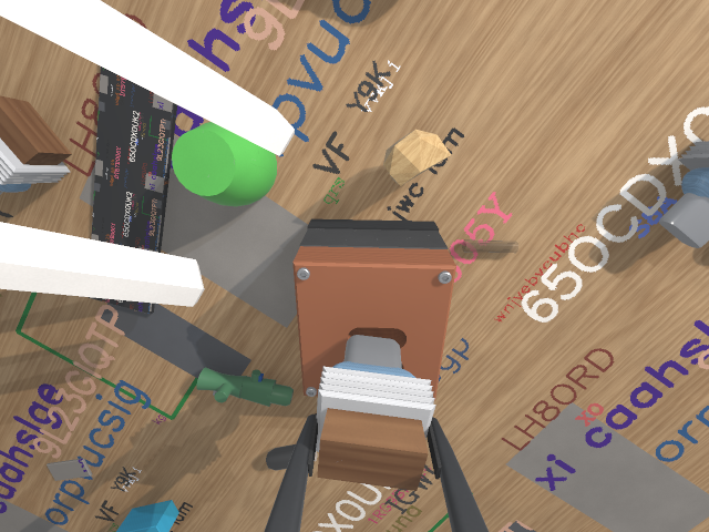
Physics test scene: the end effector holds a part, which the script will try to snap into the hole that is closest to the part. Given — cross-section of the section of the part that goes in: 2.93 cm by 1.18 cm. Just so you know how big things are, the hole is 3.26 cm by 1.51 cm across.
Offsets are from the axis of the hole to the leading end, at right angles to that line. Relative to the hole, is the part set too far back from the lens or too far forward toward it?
Too far back from the lens, 1.8 mm.

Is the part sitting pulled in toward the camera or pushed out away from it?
Pushed out away from the camera, 1.8 mm.

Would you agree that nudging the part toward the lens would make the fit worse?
No

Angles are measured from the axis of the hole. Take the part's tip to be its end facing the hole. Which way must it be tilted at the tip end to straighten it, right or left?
left

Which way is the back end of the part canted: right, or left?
It's canted left.

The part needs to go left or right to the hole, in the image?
Right

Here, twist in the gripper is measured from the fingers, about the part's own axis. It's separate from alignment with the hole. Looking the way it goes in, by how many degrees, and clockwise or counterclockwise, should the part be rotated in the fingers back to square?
It should be rotated 5° counterclockwise back to square.

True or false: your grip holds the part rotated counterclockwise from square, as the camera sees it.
False

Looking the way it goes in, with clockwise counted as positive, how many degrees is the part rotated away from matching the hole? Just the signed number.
+5
